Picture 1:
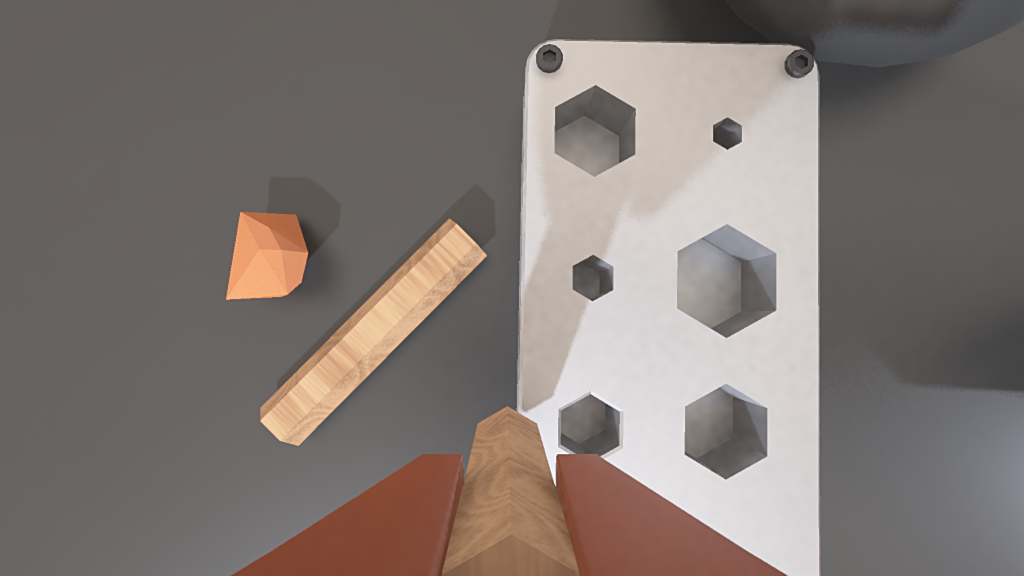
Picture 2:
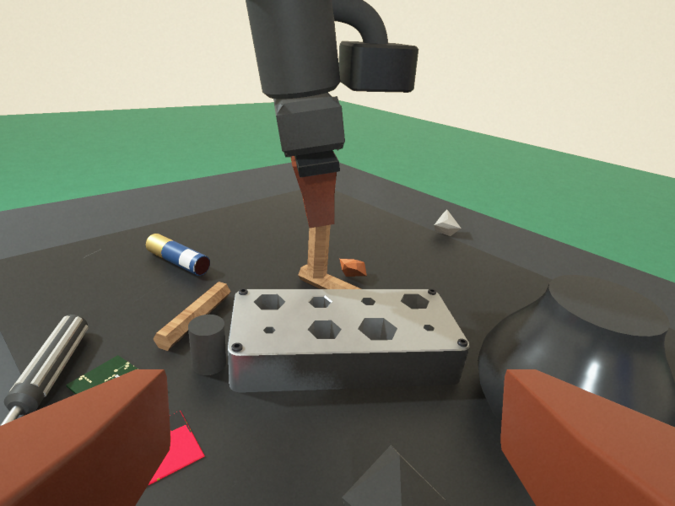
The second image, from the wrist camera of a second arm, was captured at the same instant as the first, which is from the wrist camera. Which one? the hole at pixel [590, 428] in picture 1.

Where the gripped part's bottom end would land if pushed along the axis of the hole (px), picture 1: (507, 431)
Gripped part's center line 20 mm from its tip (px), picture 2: (318, 249)
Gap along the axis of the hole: 11.0 mm
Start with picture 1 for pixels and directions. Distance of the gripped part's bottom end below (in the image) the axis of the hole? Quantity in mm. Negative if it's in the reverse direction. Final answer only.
0.6
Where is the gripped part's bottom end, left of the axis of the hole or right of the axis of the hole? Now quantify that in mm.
19.0 mm left
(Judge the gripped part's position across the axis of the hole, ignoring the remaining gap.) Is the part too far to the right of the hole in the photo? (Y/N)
N
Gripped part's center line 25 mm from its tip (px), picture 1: (508, 473)
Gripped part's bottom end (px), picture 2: (317, 274)
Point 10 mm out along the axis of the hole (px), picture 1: (597, 437)
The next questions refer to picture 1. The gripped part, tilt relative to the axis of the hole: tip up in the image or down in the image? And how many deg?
1° up
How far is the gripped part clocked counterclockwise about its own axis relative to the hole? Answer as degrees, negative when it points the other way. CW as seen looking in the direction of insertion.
1
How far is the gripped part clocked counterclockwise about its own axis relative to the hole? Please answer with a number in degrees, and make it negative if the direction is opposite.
1
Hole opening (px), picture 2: (319, 301)
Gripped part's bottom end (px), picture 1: (507, 440)
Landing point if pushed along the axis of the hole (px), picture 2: (316, 286)
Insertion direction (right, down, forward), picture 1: [0.00, 0.04, 1.00]
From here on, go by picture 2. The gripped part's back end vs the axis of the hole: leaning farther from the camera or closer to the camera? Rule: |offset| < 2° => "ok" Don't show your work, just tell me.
ok
